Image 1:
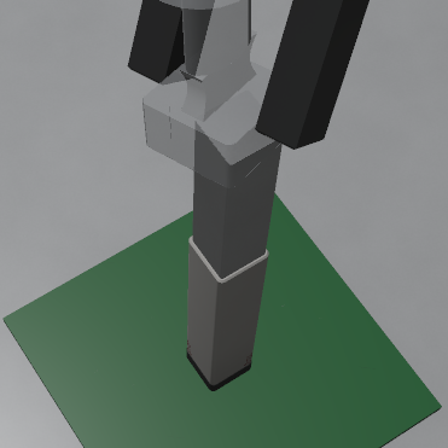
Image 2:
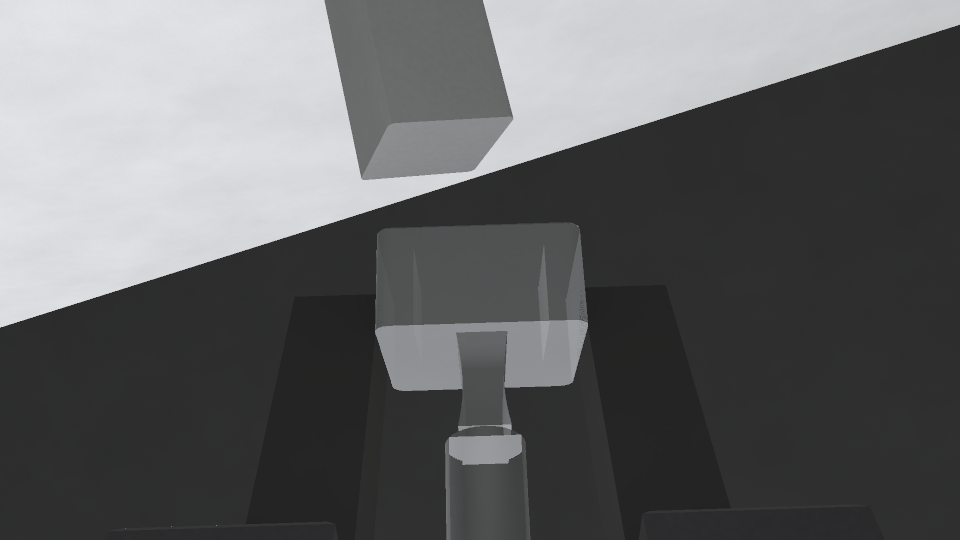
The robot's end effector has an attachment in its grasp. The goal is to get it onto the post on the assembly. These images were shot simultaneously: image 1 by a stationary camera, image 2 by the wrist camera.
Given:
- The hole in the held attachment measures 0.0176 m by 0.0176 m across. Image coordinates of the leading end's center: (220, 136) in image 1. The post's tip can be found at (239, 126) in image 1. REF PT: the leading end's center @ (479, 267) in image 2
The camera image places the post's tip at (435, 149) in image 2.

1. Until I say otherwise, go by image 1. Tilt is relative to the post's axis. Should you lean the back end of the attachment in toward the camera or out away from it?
toward

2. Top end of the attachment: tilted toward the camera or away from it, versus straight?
Away

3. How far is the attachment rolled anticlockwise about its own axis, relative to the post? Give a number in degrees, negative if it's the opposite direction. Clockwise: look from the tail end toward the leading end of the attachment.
+19

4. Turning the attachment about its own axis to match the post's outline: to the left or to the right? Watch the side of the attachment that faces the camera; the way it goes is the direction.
left

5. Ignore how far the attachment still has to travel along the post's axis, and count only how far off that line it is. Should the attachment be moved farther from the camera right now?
Yes

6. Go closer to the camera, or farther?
Farther.

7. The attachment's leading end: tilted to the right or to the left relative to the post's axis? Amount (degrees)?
right, 4 degrees

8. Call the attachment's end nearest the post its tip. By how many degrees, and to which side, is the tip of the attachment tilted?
4° to the right
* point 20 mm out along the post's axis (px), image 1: (243, 80)
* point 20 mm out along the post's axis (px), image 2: (468, 292)
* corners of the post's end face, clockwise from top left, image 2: (389, 123), (515, 116), (473, 171), (360, 180)
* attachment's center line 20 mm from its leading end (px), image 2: (483, 403)
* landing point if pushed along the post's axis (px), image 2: (458, 179)
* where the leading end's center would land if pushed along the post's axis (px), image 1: (218, 166)

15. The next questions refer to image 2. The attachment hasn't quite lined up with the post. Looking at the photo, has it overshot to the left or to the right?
It has overshot to the right.

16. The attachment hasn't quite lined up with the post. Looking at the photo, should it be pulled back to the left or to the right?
It should be pulled back to the left.

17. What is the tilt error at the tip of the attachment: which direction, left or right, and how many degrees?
Right, 10°

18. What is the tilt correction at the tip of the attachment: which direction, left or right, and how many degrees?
Left, 10°
